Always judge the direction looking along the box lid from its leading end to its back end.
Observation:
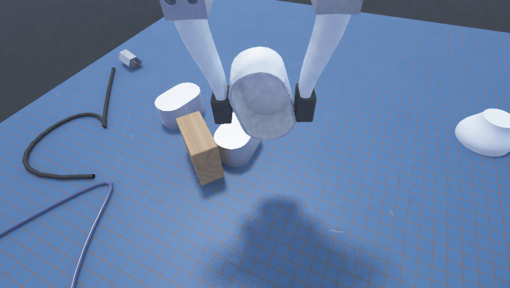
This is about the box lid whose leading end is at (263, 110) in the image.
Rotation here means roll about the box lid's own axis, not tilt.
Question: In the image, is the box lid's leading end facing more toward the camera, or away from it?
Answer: toward
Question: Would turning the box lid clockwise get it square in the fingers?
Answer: yes
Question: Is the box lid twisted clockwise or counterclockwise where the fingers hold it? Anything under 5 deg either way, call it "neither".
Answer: counterclockwise
